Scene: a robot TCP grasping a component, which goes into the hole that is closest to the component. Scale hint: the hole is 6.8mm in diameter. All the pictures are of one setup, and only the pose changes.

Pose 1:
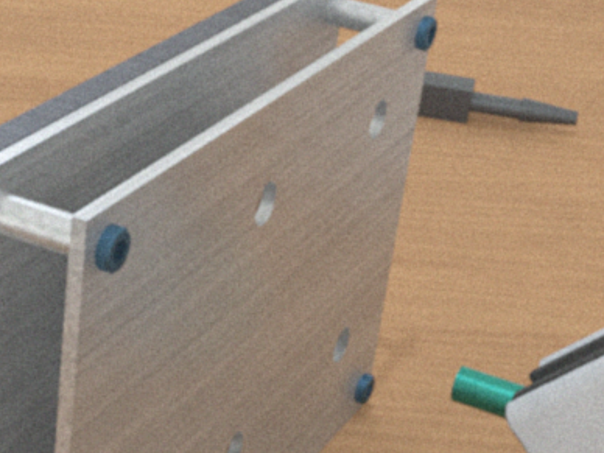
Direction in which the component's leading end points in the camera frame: [-0.86, -0.30, 0.40]

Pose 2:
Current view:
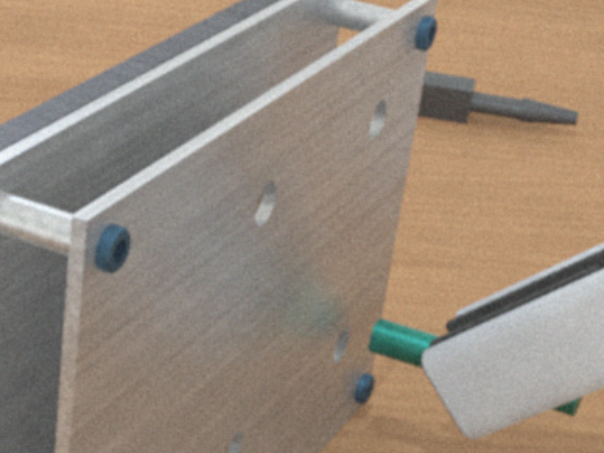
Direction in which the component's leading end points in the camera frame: [-0.88, -0.29, 0.38]

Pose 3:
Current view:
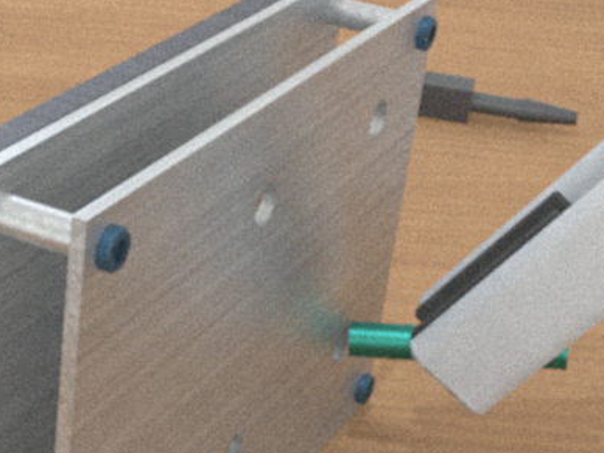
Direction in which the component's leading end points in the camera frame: [-0.97, -0.06, 0.23]

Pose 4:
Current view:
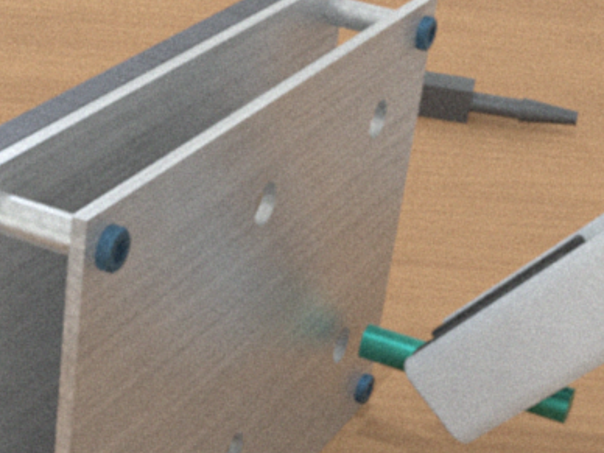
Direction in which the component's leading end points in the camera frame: [-0.88, -0.30, 0.36]

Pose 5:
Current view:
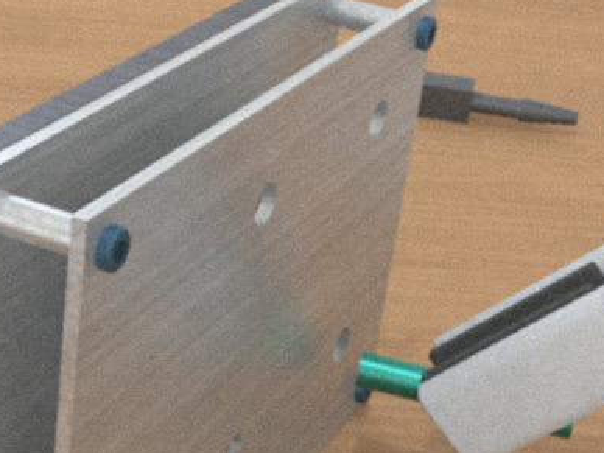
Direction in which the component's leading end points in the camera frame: [-0.95, -0.24, 0.22]

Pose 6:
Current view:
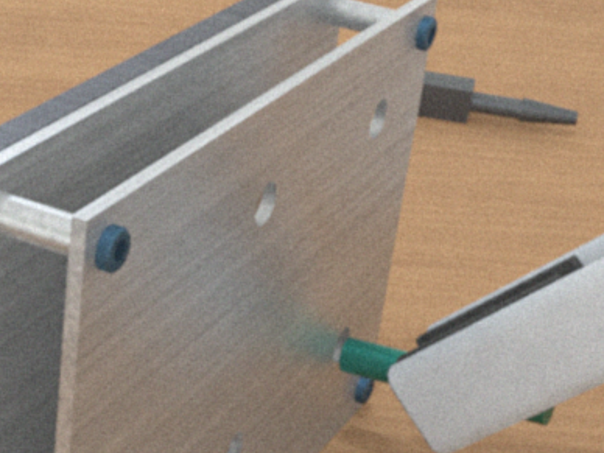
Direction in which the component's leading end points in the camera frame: [-0.85, -0.23, 0.47]

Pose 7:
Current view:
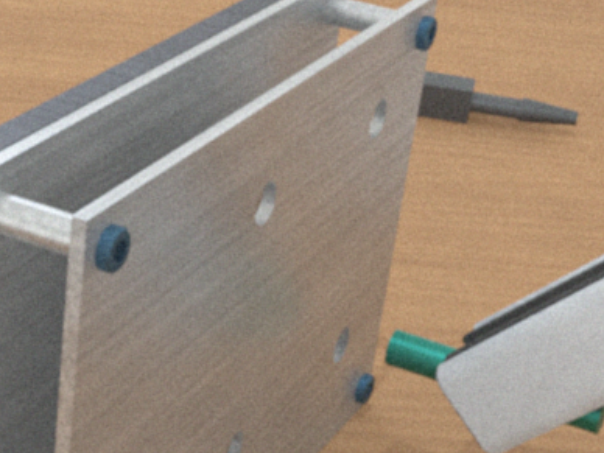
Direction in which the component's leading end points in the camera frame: [-0.86, -0.30, 0.40]

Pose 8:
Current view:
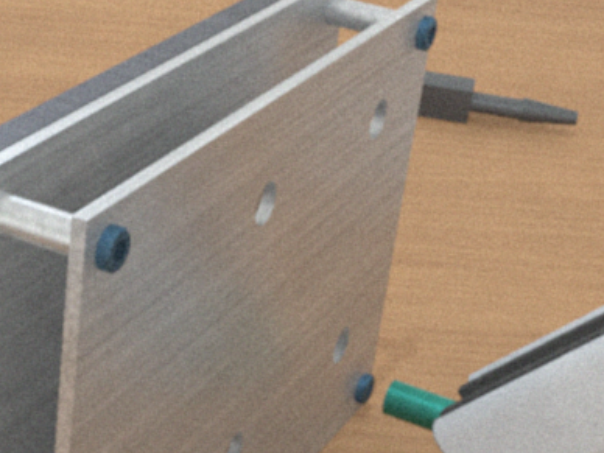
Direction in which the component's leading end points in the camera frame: [-0.85, -0.31, 0.43]
